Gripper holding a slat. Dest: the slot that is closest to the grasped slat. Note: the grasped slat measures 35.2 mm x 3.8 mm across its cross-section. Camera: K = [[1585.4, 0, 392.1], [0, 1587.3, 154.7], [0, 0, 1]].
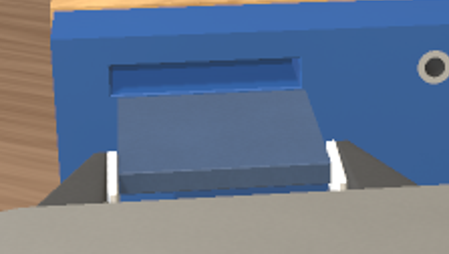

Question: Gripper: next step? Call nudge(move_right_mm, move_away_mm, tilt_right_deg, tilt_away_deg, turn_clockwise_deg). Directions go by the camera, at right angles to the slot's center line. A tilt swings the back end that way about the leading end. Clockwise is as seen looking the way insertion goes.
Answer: nudge(-0.3, -0.2, 0, 0, 0)
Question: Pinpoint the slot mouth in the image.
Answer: (206, 76)
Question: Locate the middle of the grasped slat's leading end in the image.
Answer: (212, 103)
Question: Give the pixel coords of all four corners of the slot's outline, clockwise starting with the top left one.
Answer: (109, 66), (299, 58), (300, 86), (111, 95)
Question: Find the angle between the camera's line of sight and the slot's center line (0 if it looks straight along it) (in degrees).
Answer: 18°
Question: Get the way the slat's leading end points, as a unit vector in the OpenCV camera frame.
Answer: [-0.16, -0.35, 0.92]
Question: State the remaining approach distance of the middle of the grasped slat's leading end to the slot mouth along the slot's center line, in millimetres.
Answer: 16 mm
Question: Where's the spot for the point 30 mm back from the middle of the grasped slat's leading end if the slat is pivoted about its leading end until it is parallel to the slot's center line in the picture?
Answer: (222, 158)
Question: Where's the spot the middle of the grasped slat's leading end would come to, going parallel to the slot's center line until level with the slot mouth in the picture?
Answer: (207, 77)
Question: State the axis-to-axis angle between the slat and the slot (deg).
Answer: 0°
